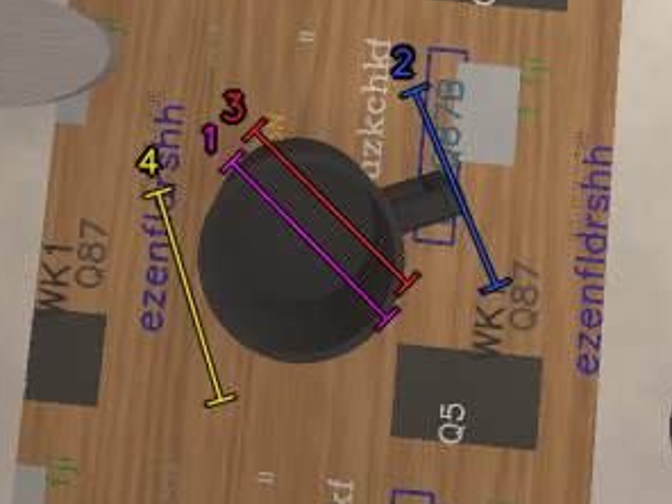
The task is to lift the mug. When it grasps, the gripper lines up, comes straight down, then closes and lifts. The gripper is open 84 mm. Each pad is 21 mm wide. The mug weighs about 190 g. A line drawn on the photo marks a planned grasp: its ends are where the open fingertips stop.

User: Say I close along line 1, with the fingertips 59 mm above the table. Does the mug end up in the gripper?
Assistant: Yes
